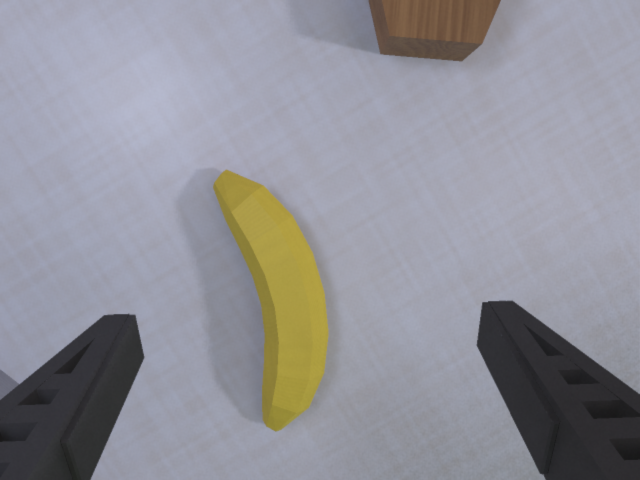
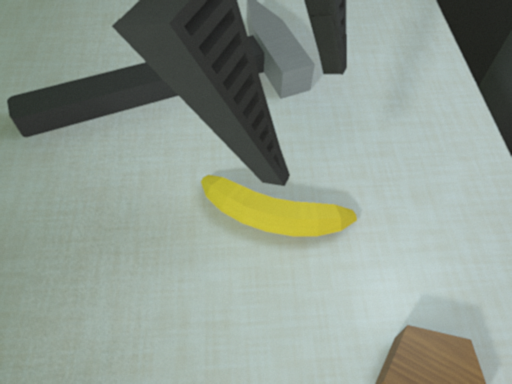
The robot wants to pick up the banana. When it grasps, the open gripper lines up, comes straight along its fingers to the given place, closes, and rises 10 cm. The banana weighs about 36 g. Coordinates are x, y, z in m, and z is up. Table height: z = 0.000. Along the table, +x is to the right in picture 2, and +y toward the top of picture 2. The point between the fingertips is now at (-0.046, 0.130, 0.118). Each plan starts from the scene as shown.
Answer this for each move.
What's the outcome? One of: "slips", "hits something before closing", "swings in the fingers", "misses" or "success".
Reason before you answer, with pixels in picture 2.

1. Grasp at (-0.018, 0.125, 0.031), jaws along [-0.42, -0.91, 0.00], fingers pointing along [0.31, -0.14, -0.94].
Open fingertips: (319, 271) and (355, 185)
Their height above the table: 0.031 m
Way in: clear.
Between the pads: nothing. They close 0.014 m short of it.
Answer: misses

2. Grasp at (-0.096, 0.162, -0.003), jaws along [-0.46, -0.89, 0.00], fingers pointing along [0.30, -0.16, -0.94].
Open fingertips: (190, 238) and (237, 169)
Their height above the table: -0.003 m
Way in: a finger hits the table at (230, 162).
Answer: hits something before closing
